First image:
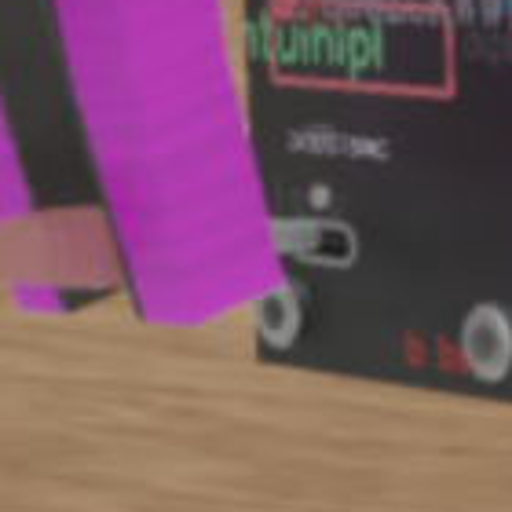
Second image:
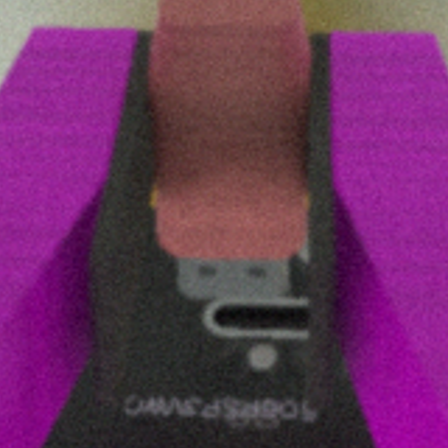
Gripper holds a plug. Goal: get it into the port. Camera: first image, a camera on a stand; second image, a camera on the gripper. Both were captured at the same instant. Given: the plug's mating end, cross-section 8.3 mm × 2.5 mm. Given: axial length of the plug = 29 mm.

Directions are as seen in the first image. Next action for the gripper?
Swing the plug's tail end 3° toward the bottom of the picture, pivoting on its leading end. Roll it 3° clockwise, as seen from its tail end. Move the plug 1.0 mm toward the bottom of the picture and 2.4 mm away from the viewer. Then push it straight in.
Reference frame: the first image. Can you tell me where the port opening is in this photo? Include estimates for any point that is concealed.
(323, 242)
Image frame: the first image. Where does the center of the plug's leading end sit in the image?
(295, 234)
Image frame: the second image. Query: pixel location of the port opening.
(266, 317)
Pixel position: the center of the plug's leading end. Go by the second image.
(233, 287)
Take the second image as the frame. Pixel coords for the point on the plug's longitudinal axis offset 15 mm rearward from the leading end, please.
(231, 149)
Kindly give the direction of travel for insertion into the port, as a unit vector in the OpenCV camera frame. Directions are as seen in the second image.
[0.03, 0.77, 0.64]
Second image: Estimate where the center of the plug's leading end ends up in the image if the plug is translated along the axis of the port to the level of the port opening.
(236, 329)
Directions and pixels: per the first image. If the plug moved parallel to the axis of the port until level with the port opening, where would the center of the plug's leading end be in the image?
(337, 229)
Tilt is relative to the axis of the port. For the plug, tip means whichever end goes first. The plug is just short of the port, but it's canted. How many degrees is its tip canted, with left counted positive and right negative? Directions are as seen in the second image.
+2°
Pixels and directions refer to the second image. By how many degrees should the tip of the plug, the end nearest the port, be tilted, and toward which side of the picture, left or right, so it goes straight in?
2° to the right
